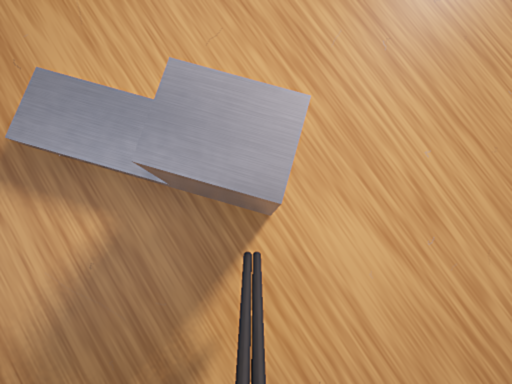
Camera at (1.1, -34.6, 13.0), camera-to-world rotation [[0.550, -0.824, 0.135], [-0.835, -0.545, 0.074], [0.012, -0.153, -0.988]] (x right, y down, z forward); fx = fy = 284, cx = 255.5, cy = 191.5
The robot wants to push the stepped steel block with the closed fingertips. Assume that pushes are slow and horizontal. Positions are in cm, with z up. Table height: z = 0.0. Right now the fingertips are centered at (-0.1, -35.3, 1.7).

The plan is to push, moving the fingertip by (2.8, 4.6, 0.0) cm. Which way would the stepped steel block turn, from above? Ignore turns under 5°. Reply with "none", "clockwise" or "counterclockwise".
counterclockwise
